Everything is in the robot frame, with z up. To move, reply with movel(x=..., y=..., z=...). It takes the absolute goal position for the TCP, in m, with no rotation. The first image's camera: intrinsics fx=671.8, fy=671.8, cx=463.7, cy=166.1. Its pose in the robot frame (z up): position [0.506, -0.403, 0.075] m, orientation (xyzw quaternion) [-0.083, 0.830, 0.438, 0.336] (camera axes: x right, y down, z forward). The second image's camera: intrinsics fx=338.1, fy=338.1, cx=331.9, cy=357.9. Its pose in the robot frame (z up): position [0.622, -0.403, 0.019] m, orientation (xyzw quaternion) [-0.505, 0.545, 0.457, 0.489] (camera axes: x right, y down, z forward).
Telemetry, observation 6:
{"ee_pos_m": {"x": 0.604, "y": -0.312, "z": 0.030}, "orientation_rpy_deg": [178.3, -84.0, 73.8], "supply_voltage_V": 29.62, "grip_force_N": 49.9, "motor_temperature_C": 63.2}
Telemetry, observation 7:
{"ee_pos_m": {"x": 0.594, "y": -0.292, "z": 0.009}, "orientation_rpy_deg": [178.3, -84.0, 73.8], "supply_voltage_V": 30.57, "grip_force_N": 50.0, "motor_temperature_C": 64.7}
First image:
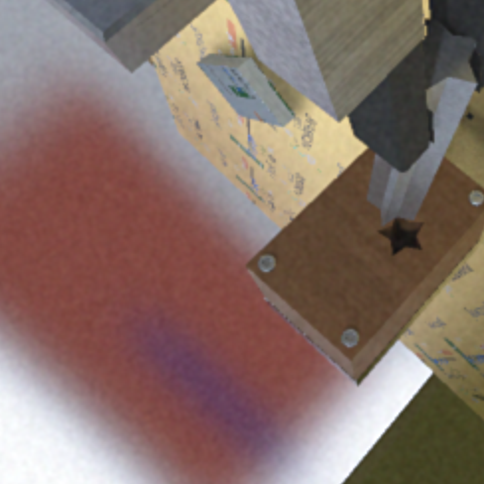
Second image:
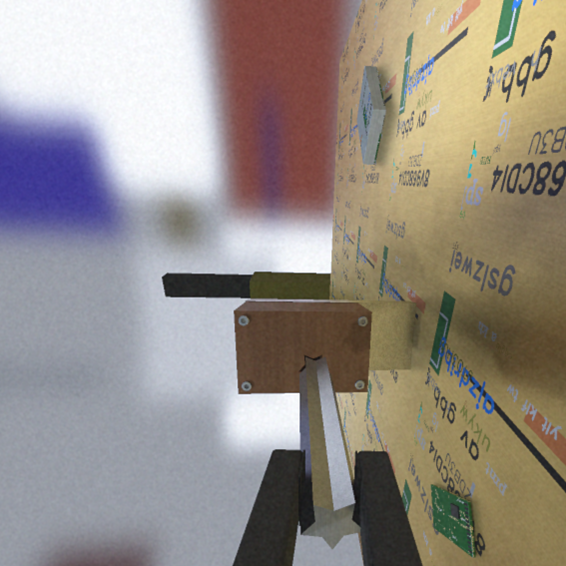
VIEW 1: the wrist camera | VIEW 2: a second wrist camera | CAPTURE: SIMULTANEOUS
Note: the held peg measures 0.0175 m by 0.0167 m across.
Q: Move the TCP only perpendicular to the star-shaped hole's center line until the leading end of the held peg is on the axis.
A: movel(x=0.589, y=-0.290, z=0.009)
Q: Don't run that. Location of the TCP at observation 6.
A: {"x": 0.604, "y": -0.312, "z": 0.030}
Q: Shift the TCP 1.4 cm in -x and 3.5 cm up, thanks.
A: movel(x=0.580, y=-0.292, z=0.044)
